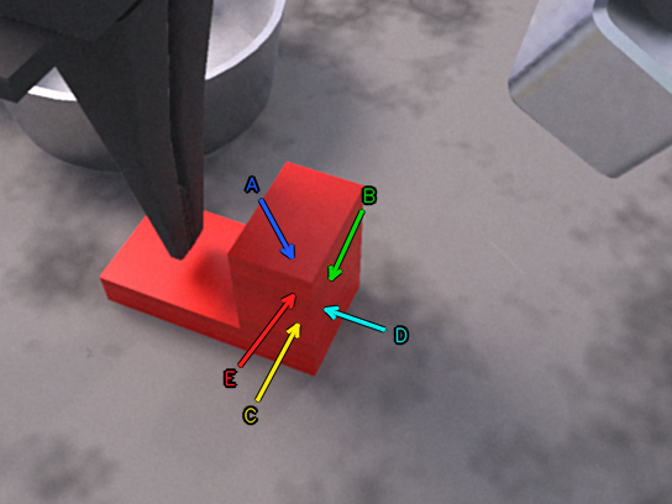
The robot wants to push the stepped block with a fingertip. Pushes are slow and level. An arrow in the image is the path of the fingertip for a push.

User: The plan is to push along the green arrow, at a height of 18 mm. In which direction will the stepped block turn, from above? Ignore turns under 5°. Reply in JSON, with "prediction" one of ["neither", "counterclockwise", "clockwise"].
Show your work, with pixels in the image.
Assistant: The push goes from (362, 211) to (331, 278).
In the image, it goes mostly down.
The center of mass is at (264, 270).
The push's line passes right of the center of mass.
Pushing down, right of the center of mass, turns it clockwise.
Answer: {"prediction": "clockwise"}
